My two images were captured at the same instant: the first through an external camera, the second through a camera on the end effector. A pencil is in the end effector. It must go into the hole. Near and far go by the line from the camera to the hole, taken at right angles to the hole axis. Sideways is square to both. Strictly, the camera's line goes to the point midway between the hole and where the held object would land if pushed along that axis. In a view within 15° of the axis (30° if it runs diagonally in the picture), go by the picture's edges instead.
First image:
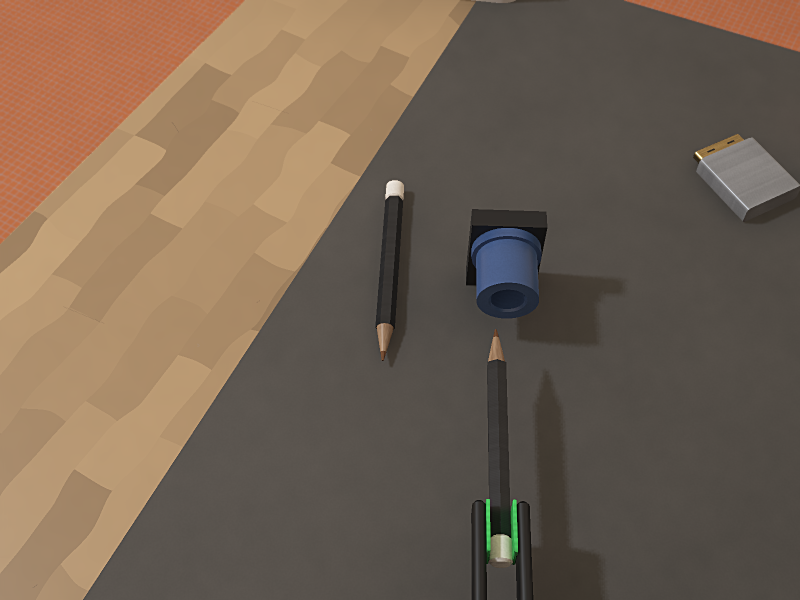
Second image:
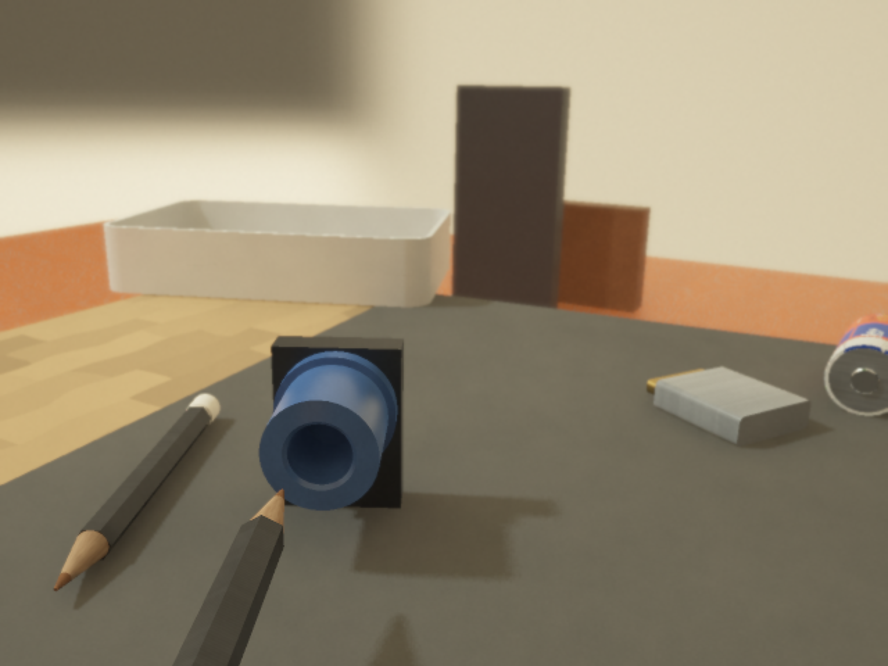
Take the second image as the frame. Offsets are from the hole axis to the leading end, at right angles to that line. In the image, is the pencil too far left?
Yes

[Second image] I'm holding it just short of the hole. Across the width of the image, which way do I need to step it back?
To the right.

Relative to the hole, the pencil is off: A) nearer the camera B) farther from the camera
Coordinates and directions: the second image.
B

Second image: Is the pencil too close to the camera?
No.
